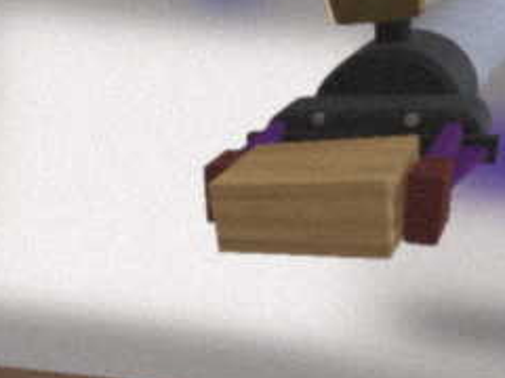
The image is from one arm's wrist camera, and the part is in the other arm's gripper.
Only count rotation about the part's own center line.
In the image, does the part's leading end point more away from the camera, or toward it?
toward
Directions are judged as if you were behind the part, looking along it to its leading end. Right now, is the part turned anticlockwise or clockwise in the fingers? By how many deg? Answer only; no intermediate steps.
5 deg clockwise
